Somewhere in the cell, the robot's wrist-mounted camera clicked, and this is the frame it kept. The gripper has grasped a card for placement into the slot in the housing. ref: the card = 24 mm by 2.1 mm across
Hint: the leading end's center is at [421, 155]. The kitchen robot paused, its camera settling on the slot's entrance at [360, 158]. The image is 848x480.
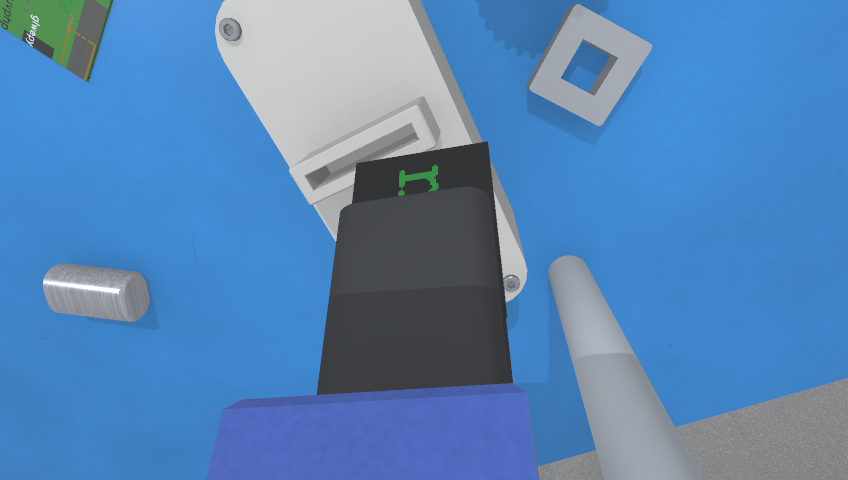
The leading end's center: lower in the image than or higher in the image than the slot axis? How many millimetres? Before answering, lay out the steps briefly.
Leading end at [421, 155], slot at [360, 158]
Gap along the axis ≈ 9.3 mm
Pushed straight in, it lands at [426, 143]
Its miss has a component of 16.5 px toward the top of the picture
Scale that way ≈ 4.91 px/mm
Offset = 16.5 / 4.91 = 3.4 mm
Answer: Higher, 3.4 mm
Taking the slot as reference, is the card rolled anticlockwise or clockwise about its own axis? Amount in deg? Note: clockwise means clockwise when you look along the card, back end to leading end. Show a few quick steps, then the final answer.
Across its leading end, its midline runs from [358, 166] to [488, 144]
Matched to the slot, that would run from [366, 176] to [484, 132]
So it's rolled about 15° clockwise
Answer: Clockwise, 15°
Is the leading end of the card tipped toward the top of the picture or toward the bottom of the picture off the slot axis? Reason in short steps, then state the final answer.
Leading end at [421, 155]
10 mm back along its center line: [421, 199]
If it were straight, that would be at [415, 171]
The difference has a component of 30.8 px toward the bottom of the picture
At about 5.85 px/mm, that's 30.8 / 5.85 = 5.3 mm
Its back end leans asin(5.3 / 10) = 32° that way, so its leading end points toward the top of the picture
Answer: Up
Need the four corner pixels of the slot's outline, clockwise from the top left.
[304, 176], [411, 123], [419, 140], [313, 190]
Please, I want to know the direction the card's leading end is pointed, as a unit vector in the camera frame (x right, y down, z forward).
[0.00, -0.84, 0.54]
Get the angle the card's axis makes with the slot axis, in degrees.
32°
